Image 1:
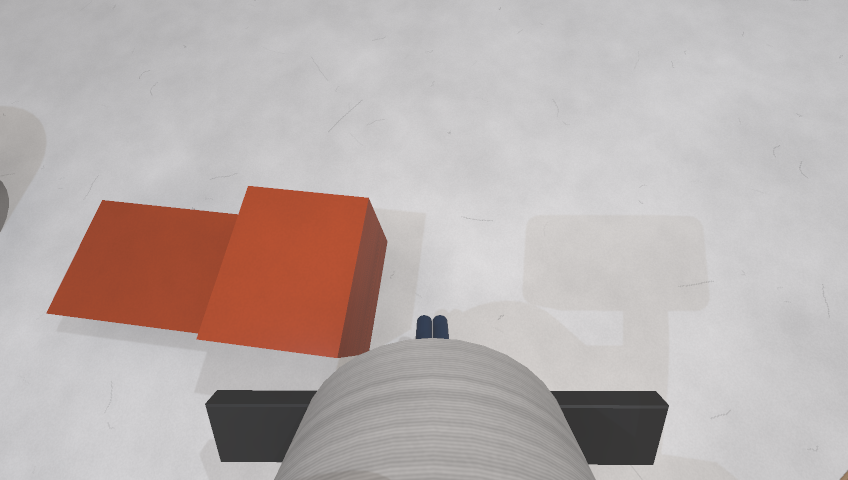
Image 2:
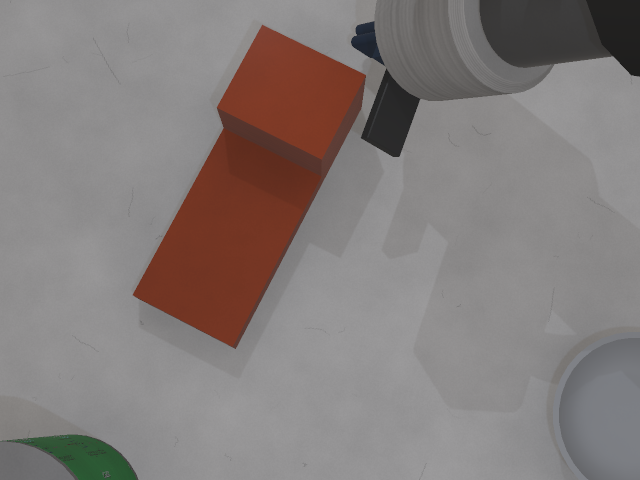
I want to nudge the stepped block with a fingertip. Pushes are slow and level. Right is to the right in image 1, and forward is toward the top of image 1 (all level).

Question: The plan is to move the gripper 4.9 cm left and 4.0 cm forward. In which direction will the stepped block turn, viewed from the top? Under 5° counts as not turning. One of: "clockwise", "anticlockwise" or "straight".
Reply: anticlockwise

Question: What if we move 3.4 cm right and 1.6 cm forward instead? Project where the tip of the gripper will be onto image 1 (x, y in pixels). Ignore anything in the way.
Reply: (509, 295)

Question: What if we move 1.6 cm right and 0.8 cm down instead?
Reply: (467, 332)

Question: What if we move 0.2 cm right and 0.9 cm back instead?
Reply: (437, 355)

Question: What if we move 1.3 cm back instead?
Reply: (432, 364)

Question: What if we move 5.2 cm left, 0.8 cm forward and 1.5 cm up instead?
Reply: (300, 309)
